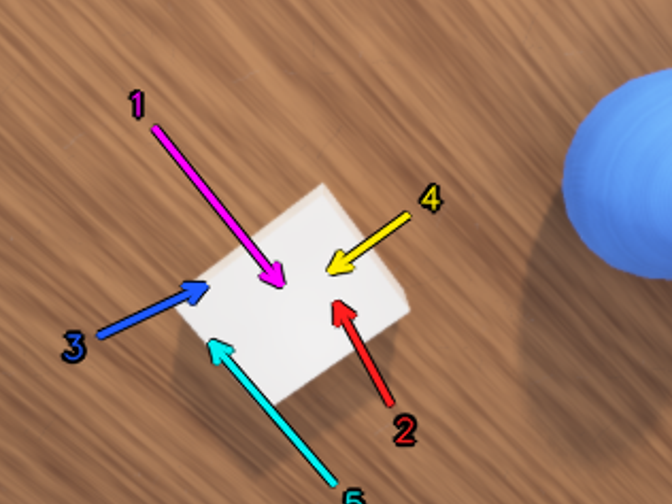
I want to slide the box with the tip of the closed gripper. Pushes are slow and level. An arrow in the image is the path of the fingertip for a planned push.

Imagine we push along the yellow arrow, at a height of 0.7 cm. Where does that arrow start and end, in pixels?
From (406, 215) to (331, 270)

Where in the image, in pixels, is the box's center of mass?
(293, 297)

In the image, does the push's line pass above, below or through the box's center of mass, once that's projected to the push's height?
Through it

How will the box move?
It slides along with almost no turn.
